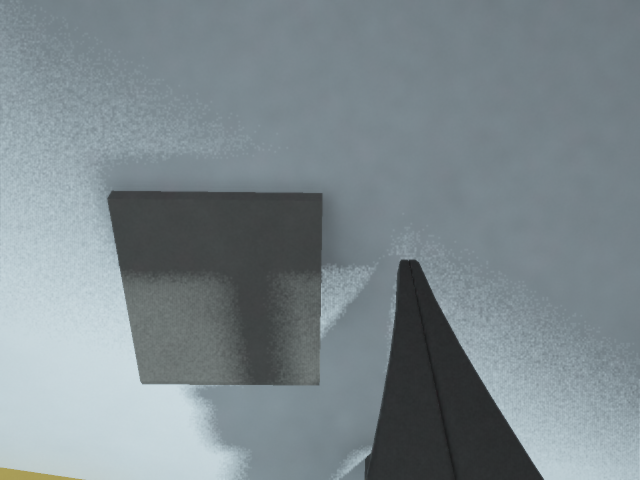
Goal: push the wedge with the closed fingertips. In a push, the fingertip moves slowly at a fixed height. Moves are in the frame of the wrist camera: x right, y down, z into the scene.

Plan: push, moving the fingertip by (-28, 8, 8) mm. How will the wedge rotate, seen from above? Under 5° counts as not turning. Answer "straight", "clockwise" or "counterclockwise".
straight

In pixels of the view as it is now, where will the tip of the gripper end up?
(298, 291)
